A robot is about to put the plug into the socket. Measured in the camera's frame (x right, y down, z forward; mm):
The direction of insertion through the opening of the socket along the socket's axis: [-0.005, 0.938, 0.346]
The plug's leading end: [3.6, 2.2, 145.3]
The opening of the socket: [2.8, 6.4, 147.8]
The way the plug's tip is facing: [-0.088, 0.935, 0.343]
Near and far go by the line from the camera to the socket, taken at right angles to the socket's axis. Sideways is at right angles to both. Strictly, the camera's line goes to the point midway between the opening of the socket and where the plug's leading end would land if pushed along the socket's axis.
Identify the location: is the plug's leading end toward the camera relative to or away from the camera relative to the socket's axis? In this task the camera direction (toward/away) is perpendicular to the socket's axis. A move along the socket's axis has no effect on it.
Toward

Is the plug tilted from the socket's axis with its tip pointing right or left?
Left

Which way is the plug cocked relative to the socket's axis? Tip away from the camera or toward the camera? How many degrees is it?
0 deg

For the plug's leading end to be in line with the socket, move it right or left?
Left
